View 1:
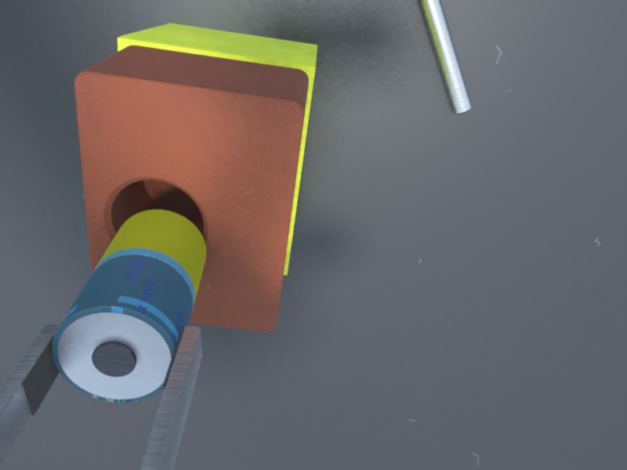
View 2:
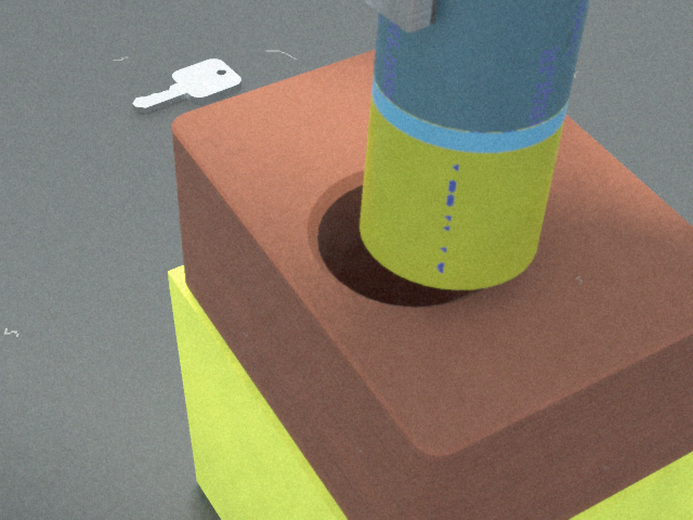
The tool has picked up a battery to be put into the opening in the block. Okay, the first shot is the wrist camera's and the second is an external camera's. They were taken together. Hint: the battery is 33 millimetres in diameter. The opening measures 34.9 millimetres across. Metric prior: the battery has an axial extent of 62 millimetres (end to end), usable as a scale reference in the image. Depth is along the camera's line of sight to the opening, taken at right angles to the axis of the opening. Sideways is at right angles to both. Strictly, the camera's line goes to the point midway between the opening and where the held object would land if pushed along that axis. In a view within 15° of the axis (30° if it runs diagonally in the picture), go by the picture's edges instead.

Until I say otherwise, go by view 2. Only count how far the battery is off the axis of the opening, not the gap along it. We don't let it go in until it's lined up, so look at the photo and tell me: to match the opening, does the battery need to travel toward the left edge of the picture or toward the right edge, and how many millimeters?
Toward the left edge, 7 mm
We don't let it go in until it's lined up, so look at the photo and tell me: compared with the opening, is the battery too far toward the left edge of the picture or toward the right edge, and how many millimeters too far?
Toward the right edge, 7 mm
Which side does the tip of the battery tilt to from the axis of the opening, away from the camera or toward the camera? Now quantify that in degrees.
toward, 6 degrees
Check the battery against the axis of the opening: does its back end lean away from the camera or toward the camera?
away
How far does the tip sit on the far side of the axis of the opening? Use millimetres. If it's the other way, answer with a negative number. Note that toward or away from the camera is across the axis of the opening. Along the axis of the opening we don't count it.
-4
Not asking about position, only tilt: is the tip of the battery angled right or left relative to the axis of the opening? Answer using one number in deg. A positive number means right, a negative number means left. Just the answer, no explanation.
-1
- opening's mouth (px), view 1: (156, 224)
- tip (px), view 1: (161, 249)
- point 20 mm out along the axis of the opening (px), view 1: (139, 253)
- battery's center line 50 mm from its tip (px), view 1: (126, 332)
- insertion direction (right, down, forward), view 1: [0.03, -0.50, 0.87]
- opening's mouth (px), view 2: (409, 231)
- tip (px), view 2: (448, 232)
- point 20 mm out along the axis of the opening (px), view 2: (417, 151)
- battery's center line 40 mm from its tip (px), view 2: (476, 41)
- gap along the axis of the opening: 5 mm
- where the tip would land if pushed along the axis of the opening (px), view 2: (446, 250)
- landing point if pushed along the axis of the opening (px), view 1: (165, 242)
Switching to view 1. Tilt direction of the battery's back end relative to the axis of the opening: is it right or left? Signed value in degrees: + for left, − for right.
-2
